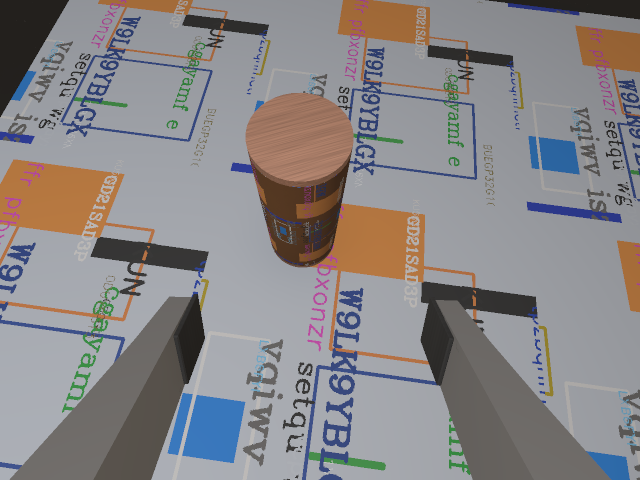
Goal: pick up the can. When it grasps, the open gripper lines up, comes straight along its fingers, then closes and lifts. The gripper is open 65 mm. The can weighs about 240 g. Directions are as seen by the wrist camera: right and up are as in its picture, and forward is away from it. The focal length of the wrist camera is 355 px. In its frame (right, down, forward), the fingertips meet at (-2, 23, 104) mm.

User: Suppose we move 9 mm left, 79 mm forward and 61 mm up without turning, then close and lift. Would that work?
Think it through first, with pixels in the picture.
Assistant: Open fingertips: (236, 164) and (362, 167)
Their height above the table: 121 mm
Way in: clear.
The fingers overlap it by 21 mm from their tips.
Width at the pads: 51 mm
Once gripped, the pads press on it about 5° from head-on.
Weight: about 240 g
Center of mass: (301, 199)
The pads can hold that.
Answer: Yes

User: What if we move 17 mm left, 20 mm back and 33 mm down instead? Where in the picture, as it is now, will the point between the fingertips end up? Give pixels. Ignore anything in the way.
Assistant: (240, 477)

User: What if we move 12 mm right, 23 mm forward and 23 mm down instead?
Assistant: (348, 368)
